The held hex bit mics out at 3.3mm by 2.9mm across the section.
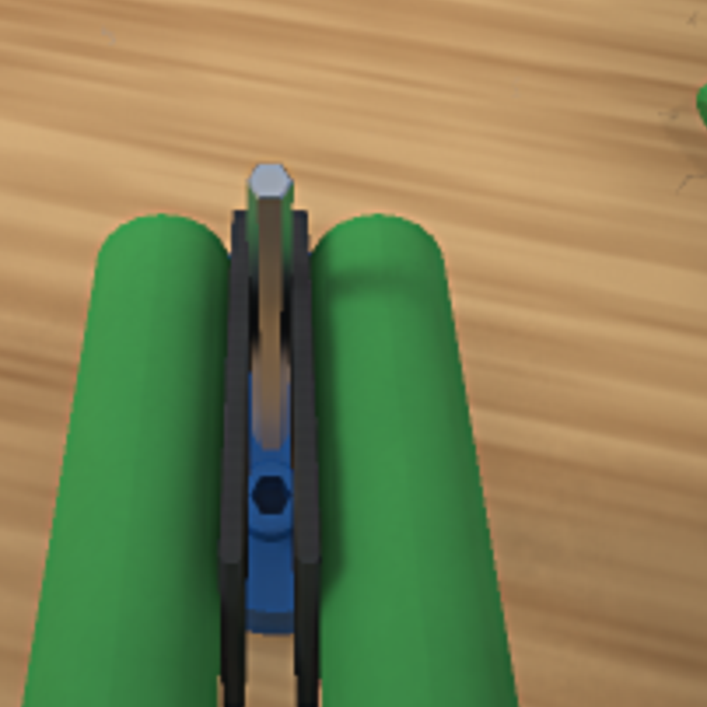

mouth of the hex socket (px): [270, 494]
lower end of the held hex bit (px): [270, 435]
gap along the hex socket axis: 16 mm
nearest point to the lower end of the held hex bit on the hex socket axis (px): [270, 437]
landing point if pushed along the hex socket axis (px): [270, 492]
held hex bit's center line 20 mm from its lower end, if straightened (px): [270, 347]
